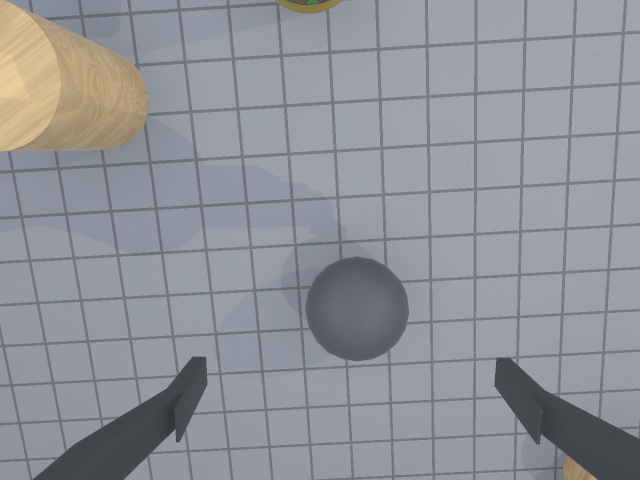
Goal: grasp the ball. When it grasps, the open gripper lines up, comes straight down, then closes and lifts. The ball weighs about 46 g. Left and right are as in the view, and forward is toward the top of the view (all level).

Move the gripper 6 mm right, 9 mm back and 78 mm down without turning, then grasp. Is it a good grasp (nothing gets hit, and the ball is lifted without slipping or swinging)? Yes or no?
Yes
